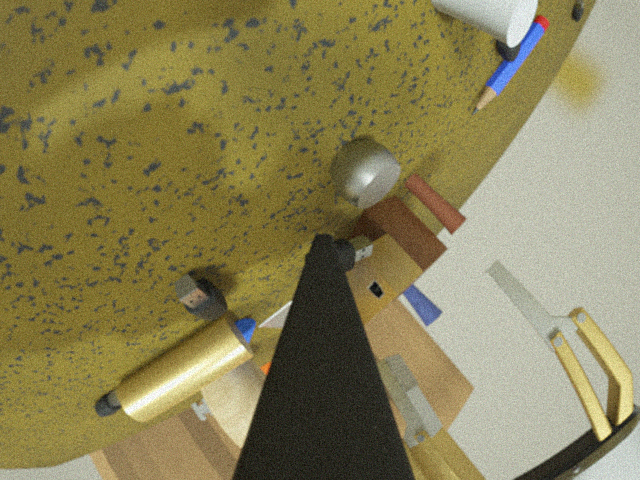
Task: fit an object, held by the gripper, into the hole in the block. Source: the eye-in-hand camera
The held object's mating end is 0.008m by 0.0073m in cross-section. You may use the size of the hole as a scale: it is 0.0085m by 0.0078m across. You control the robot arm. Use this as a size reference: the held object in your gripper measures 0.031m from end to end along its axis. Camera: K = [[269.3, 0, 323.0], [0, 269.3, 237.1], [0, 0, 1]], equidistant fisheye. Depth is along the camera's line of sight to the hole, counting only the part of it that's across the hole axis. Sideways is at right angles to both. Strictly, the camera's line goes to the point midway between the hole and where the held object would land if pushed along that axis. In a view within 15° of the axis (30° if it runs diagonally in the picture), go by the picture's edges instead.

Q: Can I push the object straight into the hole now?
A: Not yet. Swing the object's rear end 7 degrees down in the image, pivoting on its tip. Turn it 23 degrees clockwise, as seen from its rear end. Move the object 20.7 mm down in the image and 17.2 mm away from the camera. Then slide it straight in.

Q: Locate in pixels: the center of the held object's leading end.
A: [367, 245]

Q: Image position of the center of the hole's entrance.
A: [376, 290]

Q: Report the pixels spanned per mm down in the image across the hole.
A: 1.9

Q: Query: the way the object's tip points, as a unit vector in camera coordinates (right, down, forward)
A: [0.82, -0.28, 0.50]

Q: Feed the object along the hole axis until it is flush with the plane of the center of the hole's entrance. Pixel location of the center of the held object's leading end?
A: [371, 243]

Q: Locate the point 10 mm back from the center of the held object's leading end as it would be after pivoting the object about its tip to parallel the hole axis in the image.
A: [352, 254]

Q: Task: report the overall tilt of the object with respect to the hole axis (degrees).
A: 7

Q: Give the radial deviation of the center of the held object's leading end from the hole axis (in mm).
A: 26.9
